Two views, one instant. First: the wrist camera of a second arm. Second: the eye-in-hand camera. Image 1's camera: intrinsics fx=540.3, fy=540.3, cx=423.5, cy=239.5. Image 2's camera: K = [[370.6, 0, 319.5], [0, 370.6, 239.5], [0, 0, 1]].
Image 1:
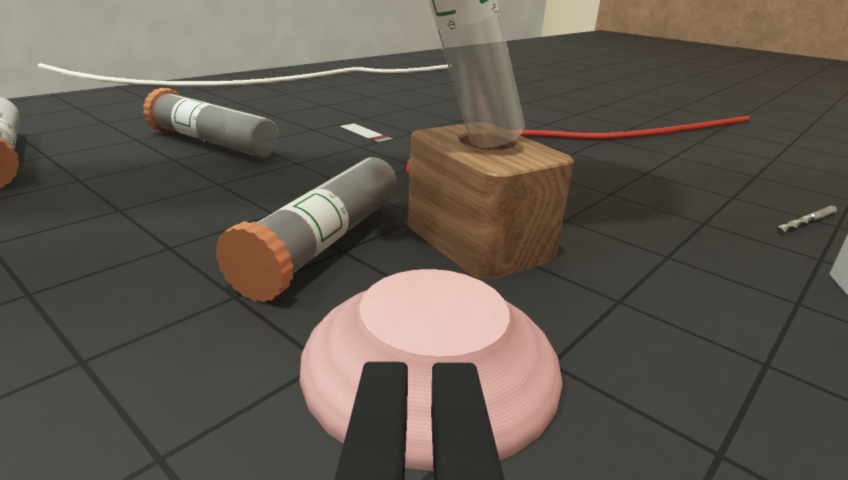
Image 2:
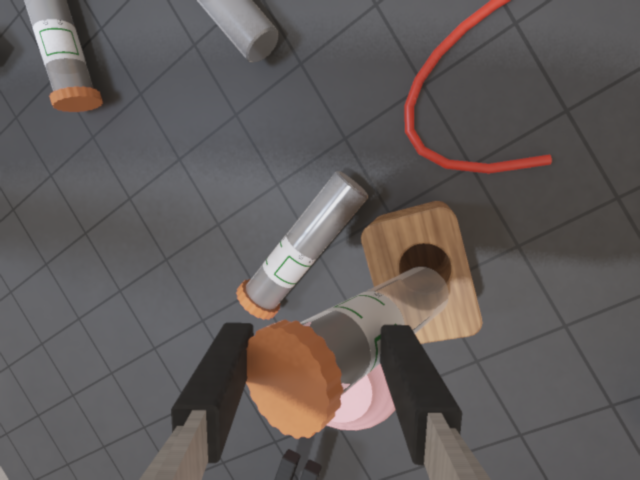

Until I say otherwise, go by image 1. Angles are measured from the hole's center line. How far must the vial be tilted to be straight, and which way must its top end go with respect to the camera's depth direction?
8 degrees, top end away from the camera

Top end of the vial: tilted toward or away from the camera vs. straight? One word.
toward

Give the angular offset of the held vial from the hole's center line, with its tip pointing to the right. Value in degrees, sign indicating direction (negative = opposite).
19

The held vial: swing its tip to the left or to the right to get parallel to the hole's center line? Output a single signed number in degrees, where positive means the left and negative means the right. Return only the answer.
19

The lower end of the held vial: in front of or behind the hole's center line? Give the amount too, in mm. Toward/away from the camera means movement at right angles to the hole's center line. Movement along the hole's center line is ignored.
in front, 8.1 mm

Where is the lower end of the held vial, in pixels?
(497, 135)

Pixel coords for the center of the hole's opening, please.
(487, 140)

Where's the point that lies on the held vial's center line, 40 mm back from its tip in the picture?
(470, 32)

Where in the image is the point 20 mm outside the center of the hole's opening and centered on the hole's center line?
(492, 89)

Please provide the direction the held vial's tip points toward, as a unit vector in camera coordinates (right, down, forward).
[0.30, 0.80, 0.52]

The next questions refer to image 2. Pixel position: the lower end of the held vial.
(424, 291)

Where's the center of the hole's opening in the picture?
(424, 268)

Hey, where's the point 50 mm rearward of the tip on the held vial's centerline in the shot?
(366, 328)

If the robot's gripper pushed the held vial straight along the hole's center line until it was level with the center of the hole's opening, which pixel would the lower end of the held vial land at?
(424, 288)

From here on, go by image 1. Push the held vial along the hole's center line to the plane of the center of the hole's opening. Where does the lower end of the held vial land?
(496, 147)

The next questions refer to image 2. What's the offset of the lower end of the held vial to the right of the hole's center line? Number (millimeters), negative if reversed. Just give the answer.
-0.3
